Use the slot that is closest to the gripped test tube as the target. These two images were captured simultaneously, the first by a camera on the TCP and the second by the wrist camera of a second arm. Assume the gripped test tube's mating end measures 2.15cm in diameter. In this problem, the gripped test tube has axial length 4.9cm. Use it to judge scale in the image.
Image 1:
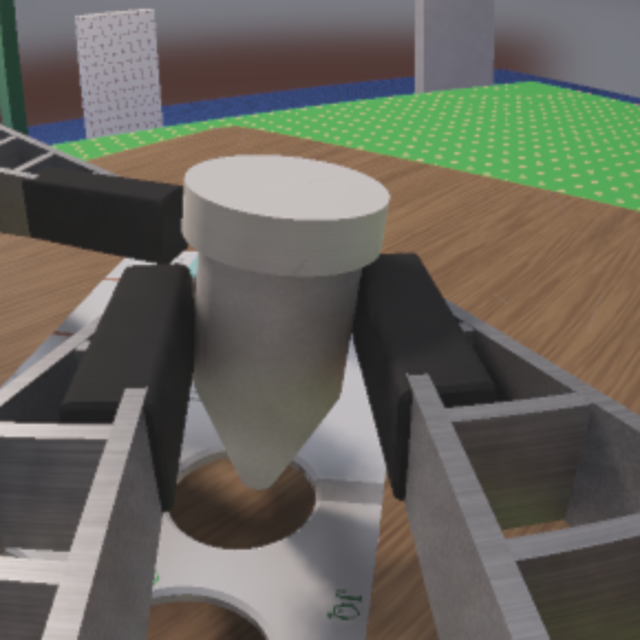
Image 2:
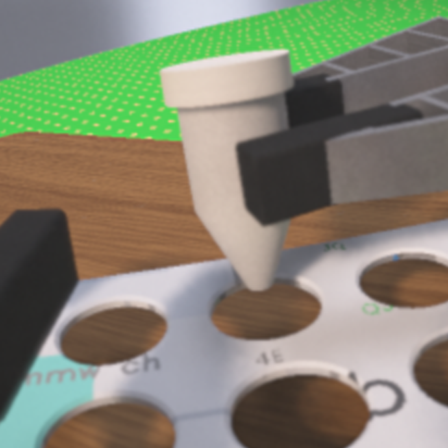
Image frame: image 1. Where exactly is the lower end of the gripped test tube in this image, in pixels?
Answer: [257, 478]
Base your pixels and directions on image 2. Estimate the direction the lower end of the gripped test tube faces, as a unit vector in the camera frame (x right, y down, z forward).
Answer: [0.13, 0.96, 0.23]
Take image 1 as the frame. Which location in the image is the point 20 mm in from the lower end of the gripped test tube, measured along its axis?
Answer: [267, 375]
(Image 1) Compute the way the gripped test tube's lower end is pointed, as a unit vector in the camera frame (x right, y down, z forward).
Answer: [-0.10, 0.94, 0.33]
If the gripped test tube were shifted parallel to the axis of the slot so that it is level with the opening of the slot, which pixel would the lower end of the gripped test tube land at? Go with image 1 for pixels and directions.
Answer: [258, 492]
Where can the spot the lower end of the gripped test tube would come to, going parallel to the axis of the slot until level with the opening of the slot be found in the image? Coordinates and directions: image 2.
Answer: [261, 297]
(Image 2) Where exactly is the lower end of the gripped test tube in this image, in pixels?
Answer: [260, 285]
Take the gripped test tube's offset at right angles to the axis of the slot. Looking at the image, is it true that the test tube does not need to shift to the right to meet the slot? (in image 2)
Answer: No
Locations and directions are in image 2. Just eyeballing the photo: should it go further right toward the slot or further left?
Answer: It should go further right.
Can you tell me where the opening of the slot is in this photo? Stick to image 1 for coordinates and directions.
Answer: [240, 491]
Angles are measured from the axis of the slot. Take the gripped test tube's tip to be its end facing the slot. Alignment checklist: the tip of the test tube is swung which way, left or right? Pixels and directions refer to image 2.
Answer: right
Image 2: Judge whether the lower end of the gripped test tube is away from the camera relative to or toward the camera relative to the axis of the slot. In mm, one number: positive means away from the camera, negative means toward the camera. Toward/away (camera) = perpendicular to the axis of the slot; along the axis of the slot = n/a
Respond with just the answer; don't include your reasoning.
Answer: 3
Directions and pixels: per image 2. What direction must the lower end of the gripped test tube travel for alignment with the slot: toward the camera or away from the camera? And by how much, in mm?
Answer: 3 mm toward
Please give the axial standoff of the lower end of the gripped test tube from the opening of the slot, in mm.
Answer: 3
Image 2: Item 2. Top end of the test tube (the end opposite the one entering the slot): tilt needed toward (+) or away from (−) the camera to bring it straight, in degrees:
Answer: 7°
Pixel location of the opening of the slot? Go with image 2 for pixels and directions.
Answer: [265, 304]
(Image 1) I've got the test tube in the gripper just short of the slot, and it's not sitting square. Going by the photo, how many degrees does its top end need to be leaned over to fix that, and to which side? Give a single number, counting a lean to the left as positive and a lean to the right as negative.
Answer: 8°
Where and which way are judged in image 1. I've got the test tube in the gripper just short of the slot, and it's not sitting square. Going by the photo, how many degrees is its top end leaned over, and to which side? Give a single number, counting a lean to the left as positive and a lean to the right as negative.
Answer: -8°
